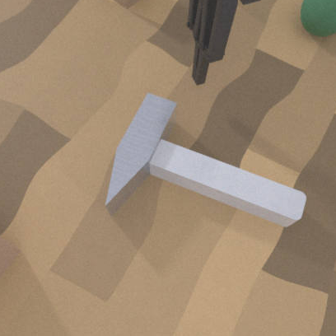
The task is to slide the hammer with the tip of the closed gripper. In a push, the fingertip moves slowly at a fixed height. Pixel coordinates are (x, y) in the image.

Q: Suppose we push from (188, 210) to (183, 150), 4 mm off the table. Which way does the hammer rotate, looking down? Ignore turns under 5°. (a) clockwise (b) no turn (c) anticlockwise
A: c

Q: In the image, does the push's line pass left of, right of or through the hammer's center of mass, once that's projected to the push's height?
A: Right of it
